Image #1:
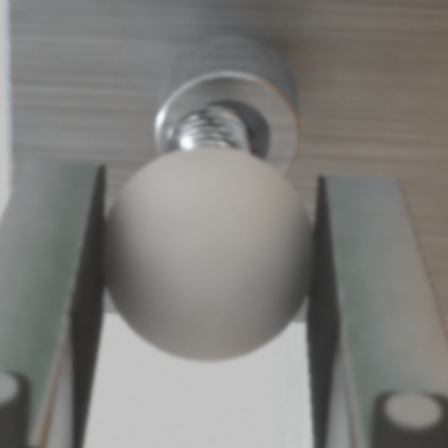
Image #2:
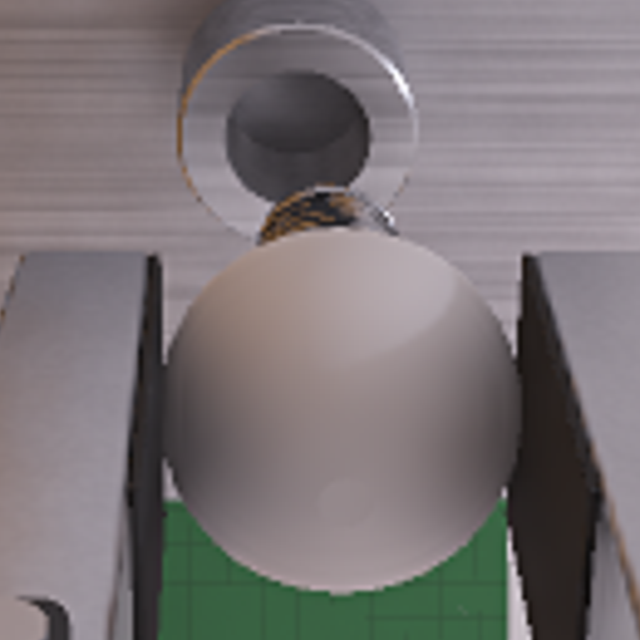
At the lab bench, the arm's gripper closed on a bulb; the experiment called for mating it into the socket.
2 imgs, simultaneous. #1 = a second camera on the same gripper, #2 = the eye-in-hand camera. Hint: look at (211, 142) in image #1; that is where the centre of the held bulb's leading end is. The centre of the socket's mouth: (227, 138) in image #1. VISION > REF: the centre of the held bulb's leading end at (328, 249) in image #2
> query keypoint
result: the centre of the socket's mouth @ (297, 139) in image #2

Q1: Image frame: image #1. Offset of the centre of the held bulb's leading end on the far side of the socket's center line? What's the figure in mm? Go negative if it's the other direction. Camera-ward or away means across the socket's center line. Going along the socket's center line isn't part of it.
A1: -5.1
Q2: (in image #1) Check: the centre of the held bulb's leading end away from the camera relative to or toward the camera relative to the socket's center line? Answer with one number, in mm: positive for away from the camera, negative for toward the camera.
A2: -5.1
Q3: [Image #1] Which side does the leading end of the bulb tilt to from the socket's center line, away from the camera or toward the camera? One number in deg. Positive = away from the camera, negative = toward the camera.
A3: -1
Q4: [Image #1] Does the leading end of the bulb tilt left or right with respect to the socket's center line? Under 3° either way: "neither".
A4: neither
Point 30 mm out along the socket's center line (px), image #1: (225, 251)
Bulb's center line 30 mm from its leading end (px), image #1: (207, 268)
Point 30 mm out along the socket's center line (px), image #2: (306, 298)
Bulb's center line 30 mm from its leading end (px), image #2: (341, 431)
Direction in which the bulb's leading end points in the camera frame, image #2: [0.01, -0.41, 0.91]
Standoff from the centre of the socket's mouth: 11.0 mm
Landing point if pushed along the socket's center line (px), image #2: (324, 194)
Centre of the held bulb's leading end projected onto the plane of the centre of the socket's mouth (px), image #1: (213, 106)
